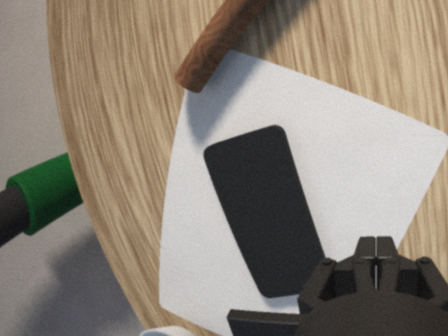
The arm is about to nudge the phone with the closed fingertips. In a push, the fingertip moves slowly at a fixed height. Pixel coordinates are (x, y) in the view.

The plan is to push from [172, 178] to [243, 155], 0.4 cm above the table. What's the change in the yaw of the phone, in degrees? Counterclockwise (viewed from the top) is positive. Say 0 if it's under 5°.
-24
